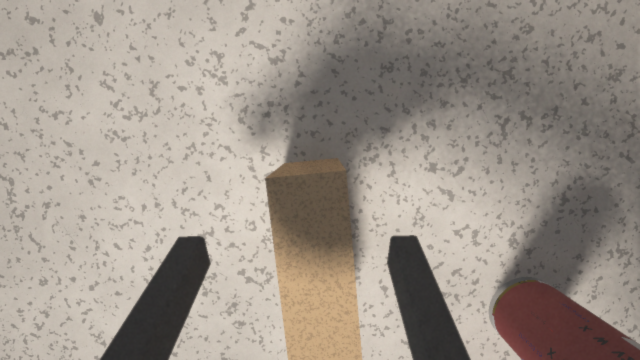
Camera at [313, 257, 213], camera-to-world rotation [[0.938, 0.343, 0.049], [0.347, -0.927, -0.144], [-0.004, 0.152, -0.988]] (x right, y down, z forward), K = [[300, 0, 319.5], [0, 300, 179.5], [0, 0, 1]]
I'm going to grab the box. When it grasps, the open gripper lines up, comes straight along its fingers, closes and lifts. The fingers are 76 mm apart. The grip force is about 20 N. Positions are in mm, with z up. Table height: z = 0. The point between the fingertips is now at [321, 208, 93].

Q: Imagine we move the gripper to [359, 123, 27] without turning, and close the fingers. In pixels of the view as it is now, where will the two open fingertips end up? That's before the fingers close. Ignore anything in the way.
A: [260, 343] and [371, 343]

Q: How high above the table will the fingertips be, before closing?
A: 27 mm

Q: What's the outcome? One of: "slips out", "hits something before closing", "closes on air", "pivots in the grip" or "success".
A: closes on air
